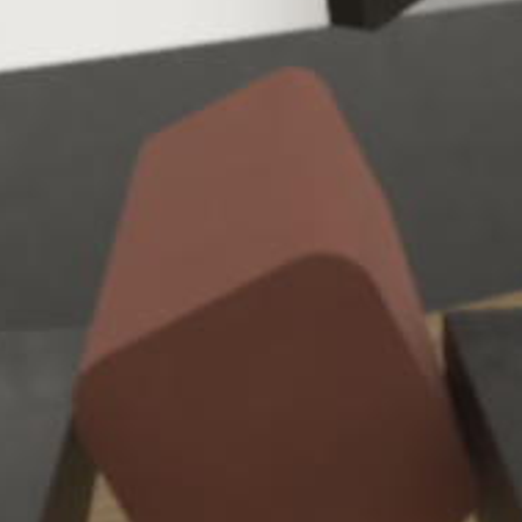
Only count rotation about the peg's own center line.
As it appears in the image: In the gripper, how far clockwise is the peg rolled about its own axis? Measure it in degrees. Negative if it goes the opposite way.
-25
